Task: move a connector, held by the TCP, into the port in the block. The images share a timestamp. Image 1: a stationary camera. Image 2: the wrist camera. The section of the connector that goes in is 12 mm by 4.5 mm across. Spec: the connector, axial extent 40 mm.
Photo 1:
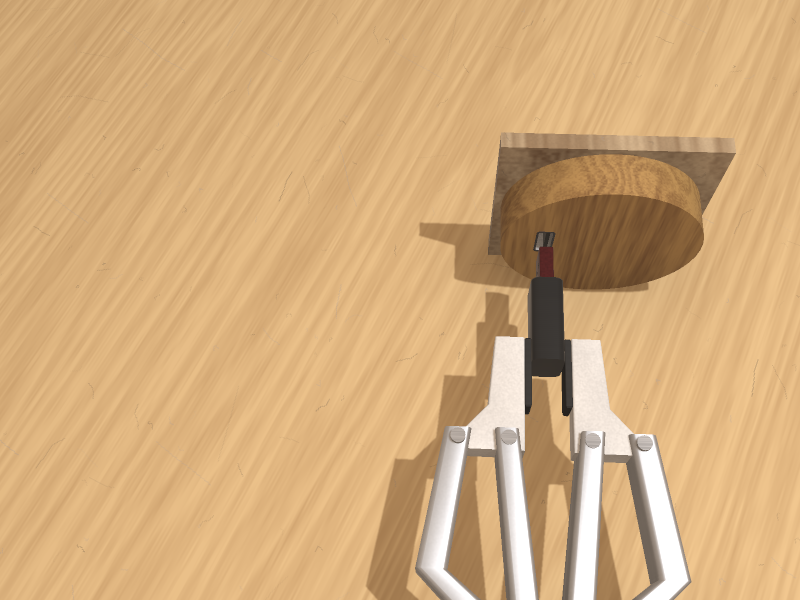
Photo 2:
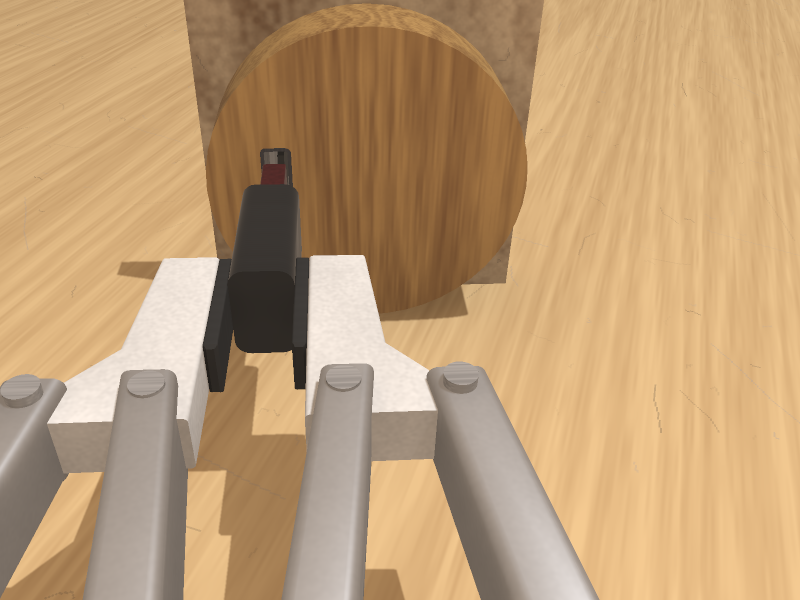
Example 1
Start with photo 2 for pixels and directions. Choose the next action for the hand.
It's lined up and straight, so guide it straight in.
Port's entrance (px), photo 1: (544, 241)
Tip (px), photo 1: (544, 254)
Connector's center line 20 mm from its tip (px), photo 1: (545, 309)
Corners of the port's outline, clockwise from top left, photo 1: (539, 232), (553, 233), (549, 250), (535, 250)
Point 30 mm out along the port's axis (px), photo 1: (545, 323)
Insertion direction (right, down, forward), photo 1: [0.05, -0.91, 0.42]
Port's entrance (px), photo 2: (277, 178)
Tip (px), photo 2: (276, 190)
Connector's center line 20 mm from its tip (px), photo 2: (270, 244)
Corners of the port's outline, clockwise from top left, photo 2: (263, 151), (287, 151), (290, 204), (267, 205)
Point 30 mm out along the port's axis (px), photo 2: (268, 259)
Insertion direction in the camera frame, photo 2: [-0.08, -0.59, 0.80]
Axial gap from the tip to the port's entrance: 4.9 mm
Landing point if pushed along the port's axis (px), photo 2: (277, 179)
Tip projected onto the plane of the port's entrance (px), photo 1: (544, 241)
